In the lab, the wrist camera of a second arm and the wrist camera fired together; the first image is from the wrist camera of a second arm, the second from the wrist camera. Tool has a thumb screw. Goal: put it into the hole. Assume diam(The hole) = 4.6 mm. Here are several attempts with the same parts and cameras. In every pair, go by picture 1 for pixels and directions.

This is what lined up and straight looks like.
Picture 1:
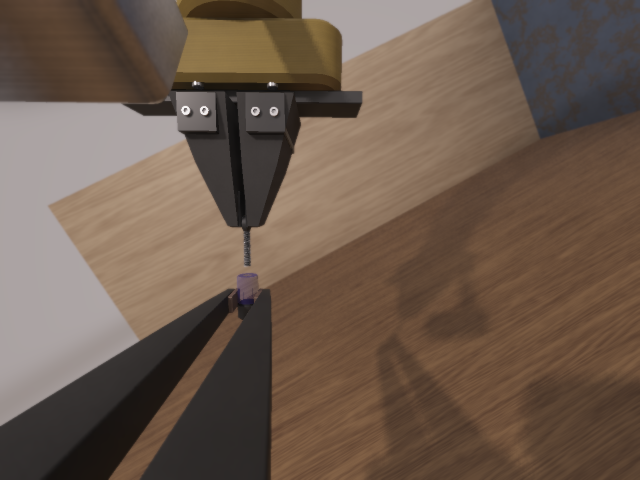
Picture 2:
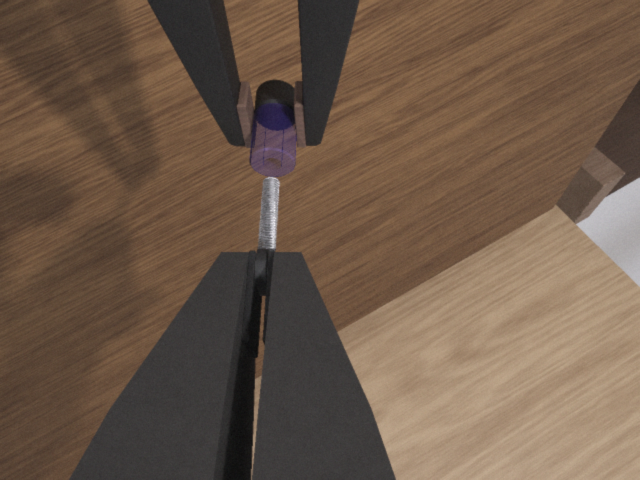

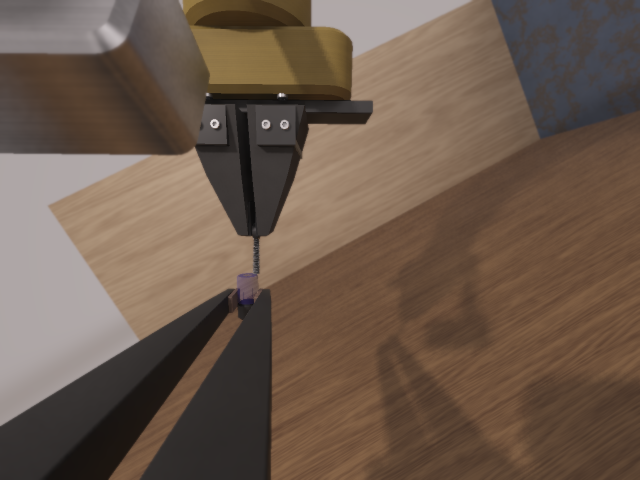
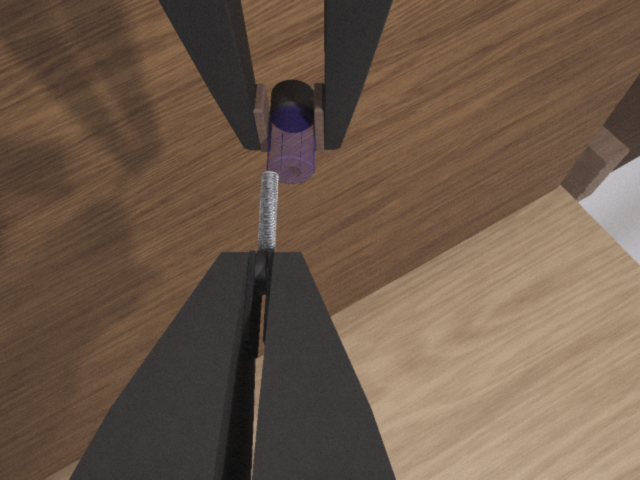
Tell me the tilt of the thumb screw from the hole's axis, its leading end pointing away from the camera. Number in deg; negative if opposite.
-4
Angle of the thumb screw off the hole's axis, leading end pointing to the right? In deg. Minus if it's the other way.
-1
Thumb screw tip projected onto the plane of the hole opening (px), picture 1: [256, 275]
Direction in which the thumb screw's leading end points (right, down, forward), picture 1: [-0.01, 1.00, 0.03]

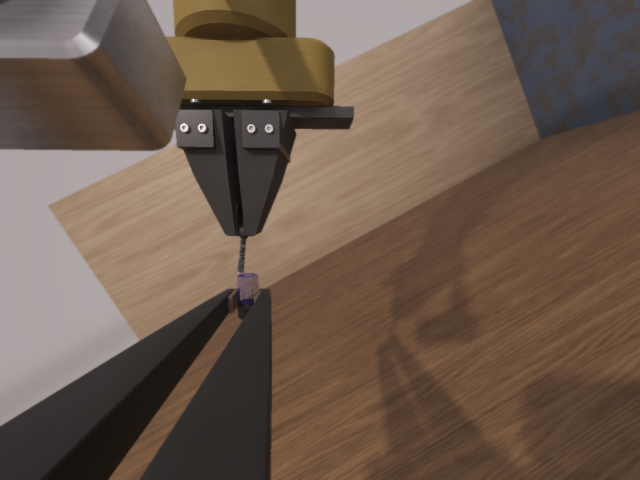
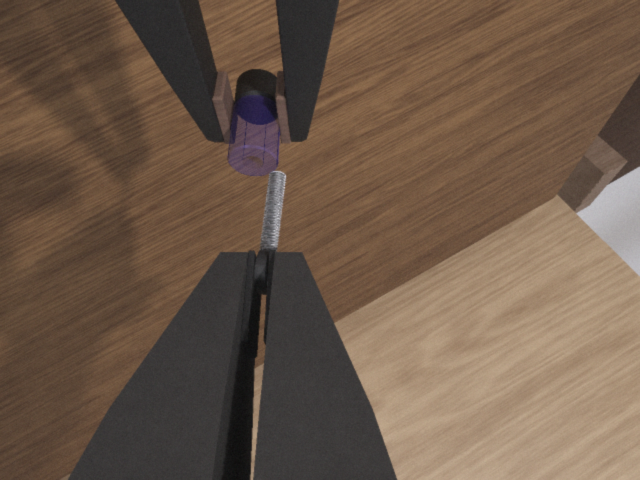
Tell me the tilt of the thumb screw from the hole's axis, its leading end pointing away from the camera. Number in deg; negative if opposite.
-5
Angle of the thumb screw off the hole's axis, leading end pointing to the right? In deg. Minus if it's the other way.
-6
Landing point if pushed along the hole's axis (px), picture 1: [240, 273]
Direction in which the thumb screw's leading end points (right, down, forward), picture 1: [-0.09, 1.00, -0.01]
